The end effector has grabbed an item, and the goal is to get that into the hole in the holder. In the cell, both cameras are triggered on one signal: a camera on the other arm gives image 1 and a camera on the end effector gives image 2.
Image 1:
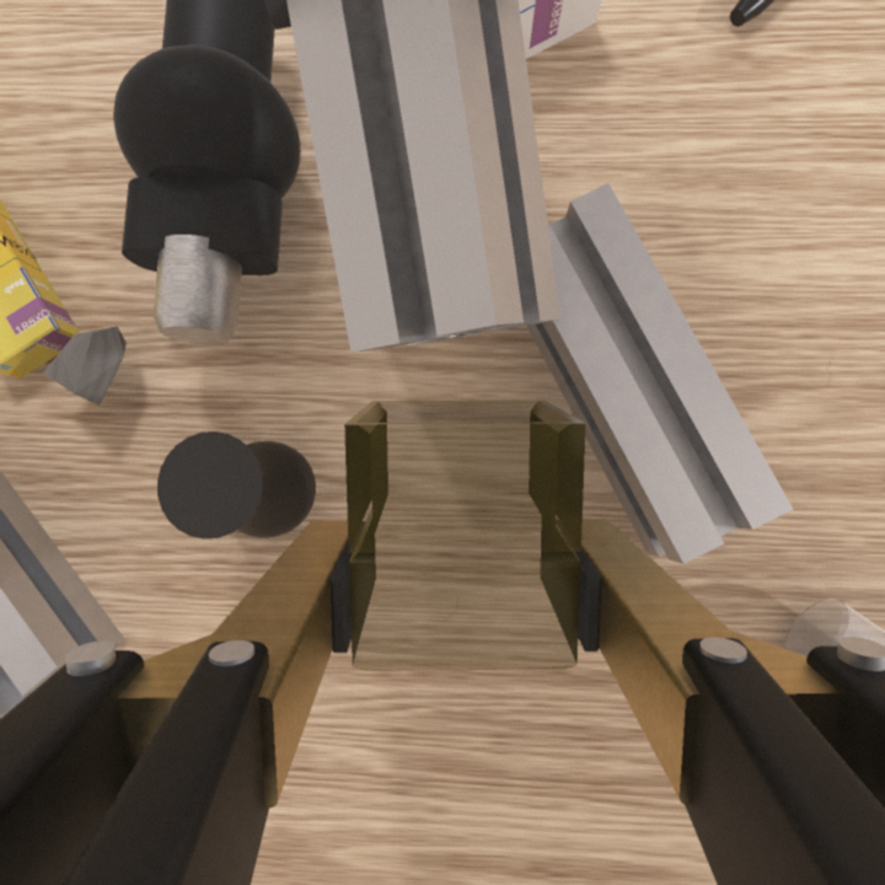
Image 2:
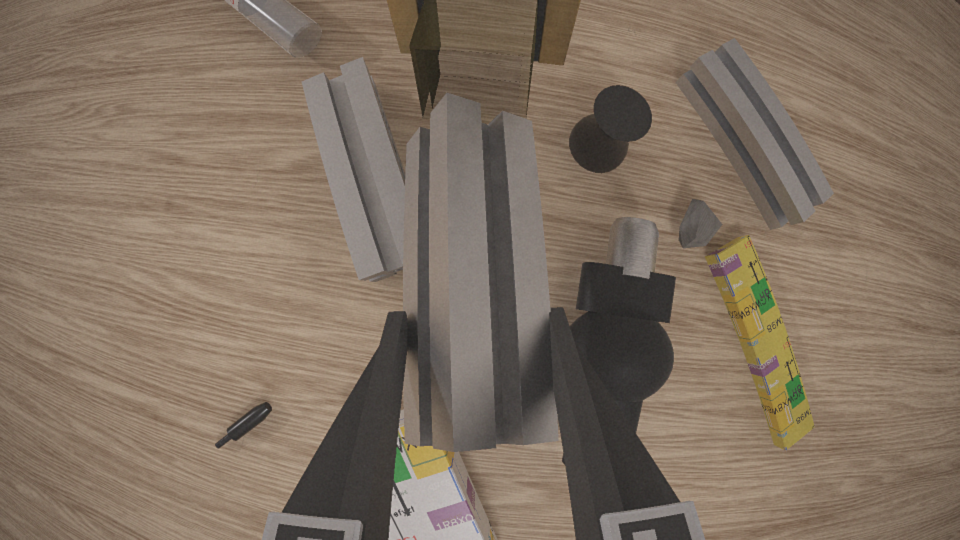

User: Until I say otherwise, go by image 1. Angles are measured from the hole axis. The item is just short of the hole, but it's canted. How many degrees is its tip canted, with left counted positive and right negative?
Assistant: -9.0°
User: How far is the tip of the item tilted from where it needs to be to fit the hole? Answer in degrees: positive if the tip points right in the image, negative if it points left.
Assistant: +9.0°
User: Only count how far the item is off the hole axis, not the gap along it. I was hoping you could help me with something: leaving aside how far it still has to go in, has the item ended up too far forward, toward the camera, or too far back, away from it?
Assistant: back
